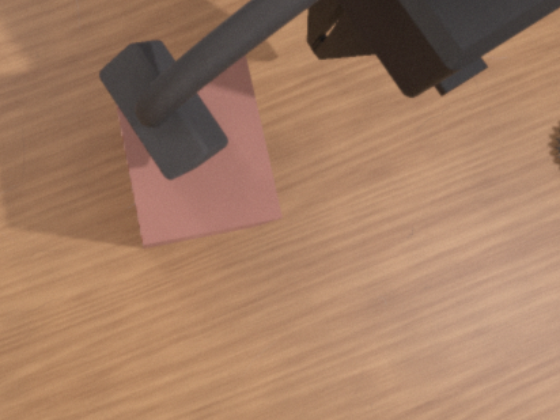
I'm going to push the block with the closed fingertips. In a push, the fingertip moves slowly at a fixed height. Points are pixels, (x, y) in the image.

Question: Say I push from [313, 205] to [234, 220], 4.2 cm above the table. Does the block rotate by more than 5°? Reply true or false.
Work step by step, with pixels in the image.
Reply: In the image, it goes mostly left.
The center of mass is at [189, 160].
The push's line passes below the center of mass.
Pushing left, below the center of mass, turns it clockwise.
Answer: true
